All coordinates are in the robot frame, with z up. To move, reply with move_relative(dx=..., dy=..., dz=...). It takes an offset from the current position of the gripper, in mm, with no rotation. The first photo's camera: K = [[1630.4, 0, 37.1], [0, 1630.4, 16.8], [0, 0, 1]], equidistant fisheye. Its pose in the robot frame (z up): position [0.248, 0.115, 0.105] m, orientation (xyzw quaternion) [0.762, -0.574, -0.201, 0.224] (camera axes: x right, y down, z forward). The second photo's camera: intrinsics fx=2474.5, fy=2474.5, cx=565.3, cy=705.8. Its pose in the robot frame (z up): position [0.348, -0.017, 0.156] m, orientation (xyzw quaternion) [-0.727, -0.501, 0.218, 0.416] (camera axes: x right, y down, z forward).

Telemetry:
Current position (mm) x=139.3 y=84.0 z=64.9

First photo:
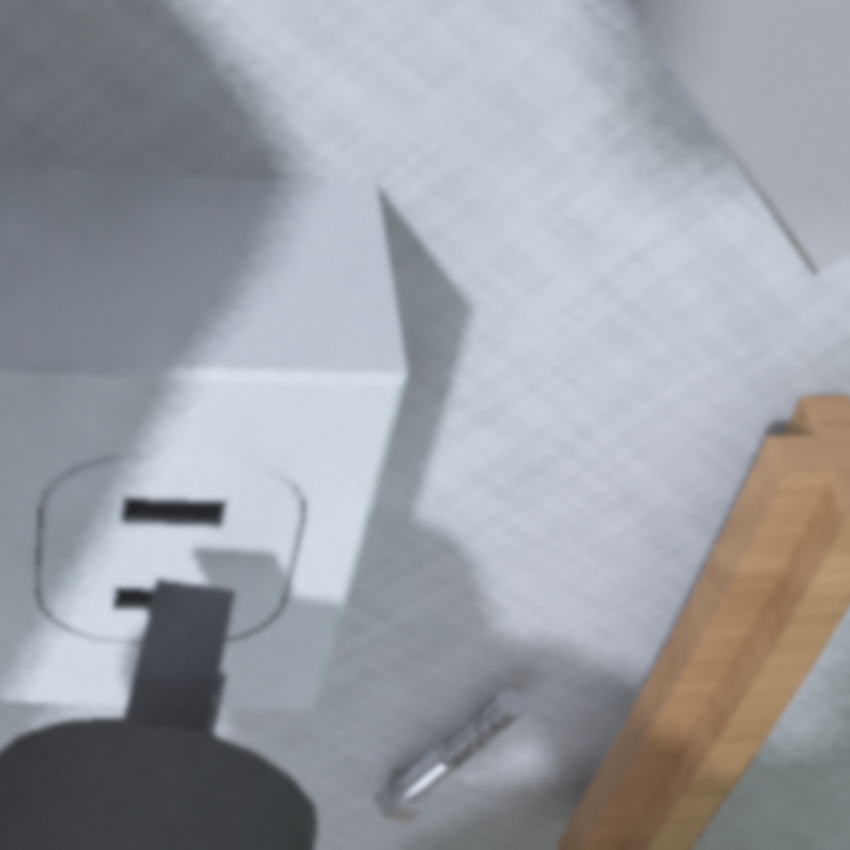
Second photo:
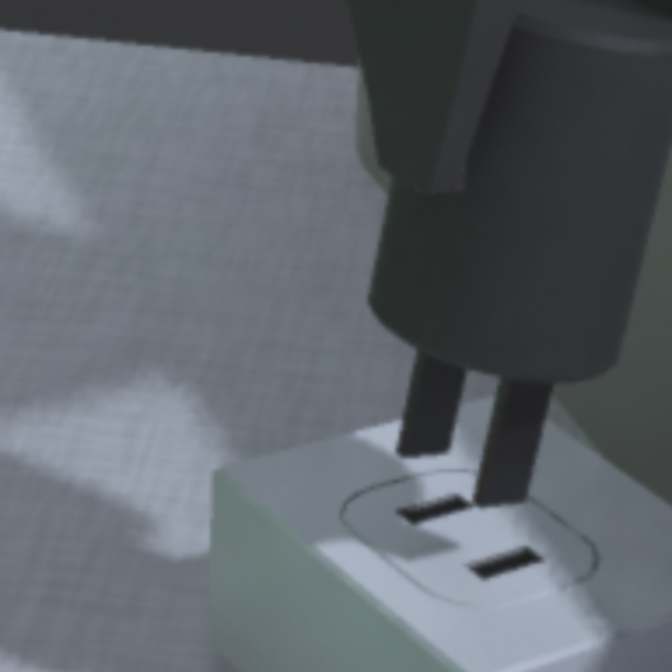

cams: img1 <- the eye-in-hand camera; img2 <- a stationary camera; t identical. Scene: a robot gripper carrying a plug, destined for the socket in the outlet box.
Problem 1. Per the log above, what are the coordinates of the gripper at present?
x=139.3 y=84.0 z=64.9

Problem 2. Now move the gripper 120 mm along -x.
move_relative(dx=-120.0, dy=0.0, dz=0.0)

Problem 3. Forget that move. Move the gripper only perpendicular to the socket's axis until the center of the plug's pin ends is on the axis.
move_relative(dx=-0.6, dy=2.0, dz=0.0)
